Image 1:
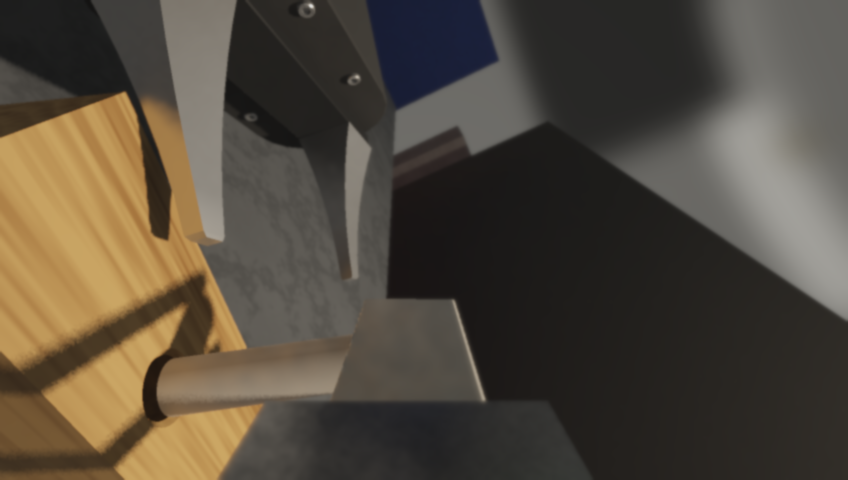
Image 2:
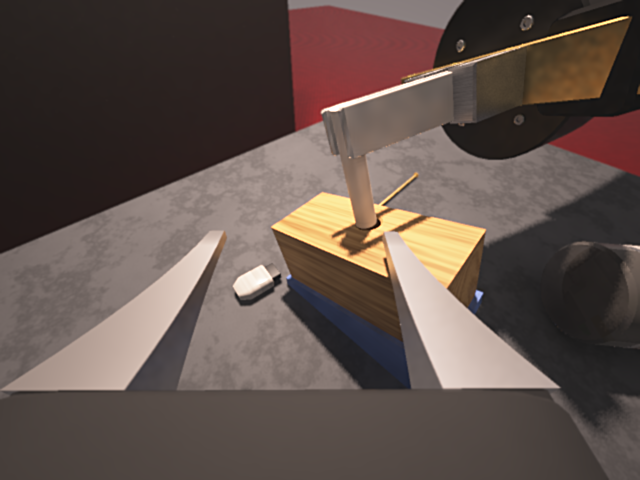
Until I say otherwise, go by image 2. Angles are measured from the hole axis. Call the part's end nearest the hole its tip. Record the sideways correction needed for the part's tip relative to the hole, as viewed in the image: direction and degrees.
Left, 2°
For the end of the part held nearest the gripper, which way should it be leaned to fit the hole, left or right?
right
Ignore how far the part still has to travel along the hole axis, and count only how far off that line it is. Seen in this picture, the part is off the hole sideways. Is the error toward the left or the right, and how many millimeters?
Toward the left, 1.5 mm
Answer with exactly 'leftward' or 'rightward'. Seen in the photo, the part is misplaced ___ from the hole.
leftward
